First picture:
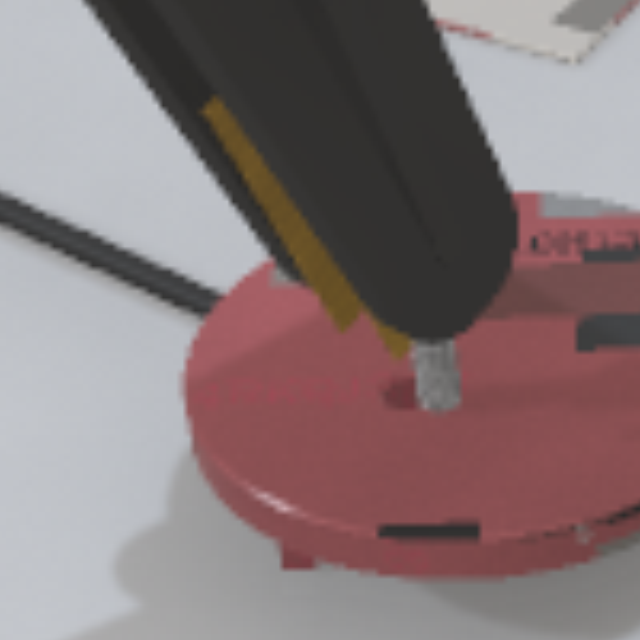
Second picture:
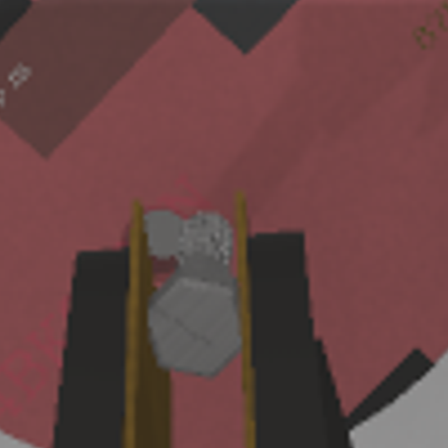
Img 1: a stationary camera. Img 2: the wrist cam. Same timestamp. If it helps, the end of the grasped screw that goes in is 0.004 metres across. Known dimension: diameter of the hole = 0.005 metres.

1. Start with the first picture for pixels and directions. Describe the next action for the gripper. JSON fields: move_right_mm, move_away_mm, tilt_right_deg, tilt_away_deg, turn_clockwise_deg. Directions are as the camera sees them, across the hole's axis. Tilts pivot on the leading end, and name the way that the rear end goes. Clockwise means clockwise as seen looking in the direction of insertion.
{"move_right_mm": -2.6, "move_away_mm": 2.5, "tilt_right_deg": 0, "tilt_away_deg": 0, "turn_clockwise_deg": 0}
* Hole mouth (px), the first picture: (409, 390)
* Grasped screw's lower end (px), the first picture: (440, 399)
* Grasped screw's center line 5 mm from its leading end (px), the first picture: (434, 354)
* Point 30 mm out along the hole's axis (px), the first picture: (371, 111)
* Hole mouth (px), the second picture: (160, 243)
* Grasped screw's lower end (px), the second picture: (207, 236)
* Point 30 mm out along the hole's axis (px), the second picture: (132, 385)
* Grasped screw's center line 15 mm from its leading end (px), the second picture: (200, 298)
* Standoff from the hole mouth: 0 mm
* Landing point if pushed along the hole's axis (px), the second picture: (207, 234)
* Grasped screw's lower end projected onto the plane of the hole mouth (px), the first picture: (441, 402)
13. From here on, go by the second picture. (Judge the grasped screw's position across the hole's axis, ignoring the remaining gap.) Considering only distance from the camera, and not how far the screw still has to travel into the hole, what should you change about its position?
Move it farther from the camera
